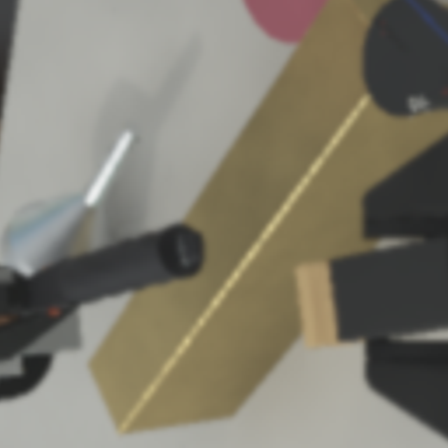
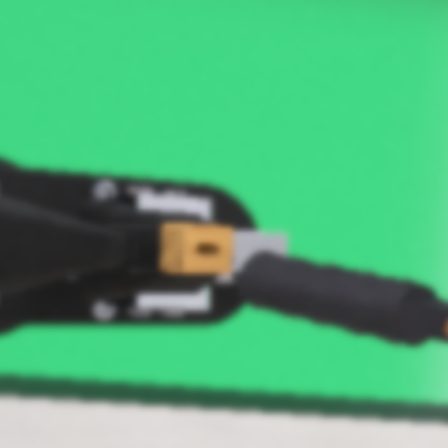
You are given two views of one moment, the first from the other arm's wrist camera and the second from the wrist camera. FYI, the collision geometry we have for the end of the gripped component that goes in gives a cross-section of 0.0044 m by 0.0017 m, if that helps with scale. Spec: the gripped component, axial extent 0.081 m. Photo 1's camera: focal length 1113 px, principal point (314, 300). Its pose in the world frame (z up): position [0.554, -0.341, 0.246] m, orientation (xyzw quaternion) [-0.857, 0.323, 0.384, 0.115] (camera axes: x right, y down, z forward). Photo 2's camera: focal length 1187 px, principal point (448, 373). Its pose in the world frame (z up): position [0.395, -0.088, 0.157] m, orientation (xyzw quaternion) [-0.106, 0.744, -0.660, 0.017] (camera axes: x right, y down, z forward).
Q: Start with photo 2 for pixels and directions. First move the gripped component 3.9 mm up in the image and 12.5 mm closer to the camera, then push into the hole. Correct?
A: Not yet. That move goes the wrong way. Swing the gripped component's rear end 6.2 deg up in the image, pivoting on its tip. Shift the gripped component 3.9 mm up in the image and 12.5 mm farther from the camera. Then push it straight in.

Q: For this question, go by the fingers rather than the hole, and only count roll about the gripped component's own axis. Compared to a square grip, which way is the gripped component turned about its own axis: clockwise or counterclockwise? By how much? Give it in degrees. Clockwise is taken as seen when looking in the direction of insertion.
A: Unclear from this view: somewhere between 8.0 deg clockwise and 26.0 deg counterclockwise. A closer look or another angle would help.

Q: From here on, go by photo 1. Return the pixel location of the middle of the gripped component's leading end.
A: (199, 245)

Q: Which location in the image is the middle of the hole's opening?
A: (319, 306)

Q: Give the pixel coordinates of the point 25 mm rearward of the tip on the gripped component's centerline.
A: (113, 270)

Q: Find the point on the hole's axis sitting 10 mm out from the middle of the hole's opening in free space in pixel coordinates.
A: (265, 316)

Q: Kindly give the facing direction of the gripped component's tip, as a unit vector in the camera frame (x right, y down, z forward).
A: [0.65, -0.13, -0.75]

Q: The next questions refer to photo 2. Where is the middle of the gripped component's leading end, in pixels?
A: (242, 275)

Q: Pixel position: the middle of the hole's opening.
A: (208, 249)

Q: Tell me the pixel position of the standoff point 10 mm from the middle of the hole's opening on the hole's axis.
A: (245, 250)

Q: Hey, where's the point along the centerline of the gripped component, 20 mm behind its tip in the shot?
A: (333, 296)

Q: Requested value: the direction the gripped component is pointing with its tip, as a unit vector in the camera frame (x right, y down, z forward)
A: [-0.72, -0.19, 0.66]

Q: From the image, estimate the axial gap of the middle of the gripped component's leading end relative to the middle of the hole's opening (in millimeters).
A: 25.8

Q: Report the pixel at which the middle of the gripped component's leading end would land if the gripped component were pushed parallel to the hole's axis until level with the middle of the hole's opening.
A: (143, 270)

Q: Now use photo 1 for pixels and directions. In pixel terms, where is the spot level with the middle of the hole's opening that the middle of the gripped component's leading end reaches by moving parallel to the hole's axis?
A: (327, 212)

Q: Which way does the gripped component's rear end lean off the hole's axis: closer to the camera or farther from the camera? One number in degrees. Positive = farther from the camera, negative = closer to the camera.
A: 6.2
